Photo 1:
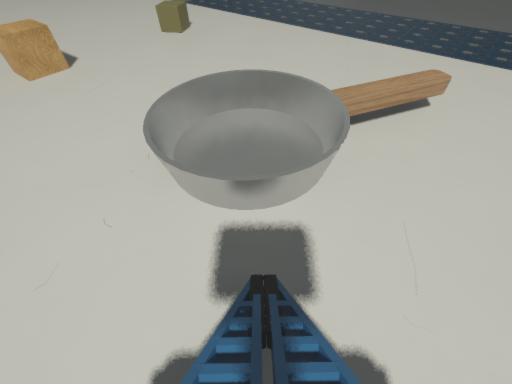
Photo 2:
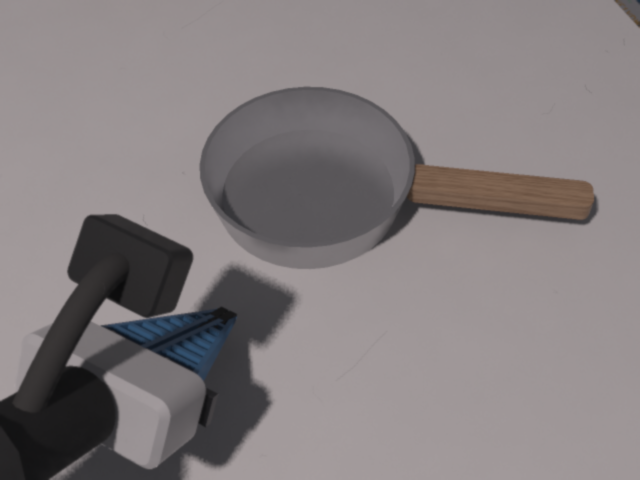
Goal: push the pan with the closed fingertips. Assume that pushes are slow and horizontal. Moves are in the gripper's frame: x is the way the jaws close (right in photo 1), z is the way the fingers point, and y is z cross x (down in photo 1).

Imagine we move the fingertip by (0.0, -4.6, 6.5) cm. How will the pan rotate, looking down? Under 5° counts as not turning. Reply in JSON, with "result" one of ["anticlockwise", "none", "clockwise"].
{"result": "none"}

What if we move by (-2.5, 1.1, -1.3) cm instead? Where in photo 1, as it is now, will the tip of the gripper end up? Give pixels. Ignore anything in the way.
(206, 320)

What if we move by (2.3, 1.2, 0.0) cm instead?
(312, 303)

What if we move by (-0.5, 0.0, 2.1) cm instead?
(254, 260)

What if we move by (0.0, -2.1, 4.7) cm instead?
(261, 210)

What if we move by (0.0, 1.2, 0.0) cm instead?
(263, 303)
